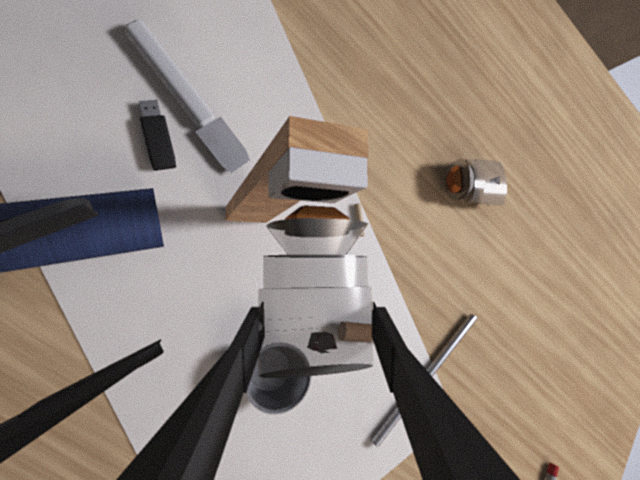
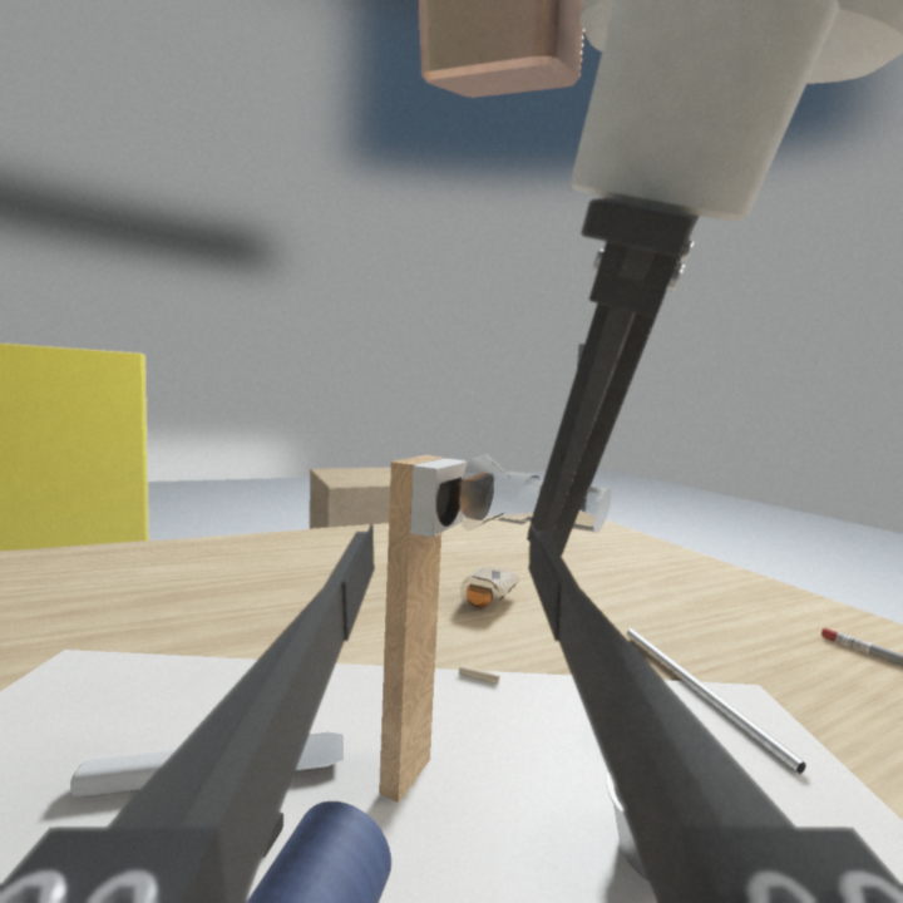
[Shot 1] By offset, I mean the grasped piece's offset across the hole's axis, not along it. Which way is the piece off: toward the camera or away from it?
Toward the camera, 4.6 mm.
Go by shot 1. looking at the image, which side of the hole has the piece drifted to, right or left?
right
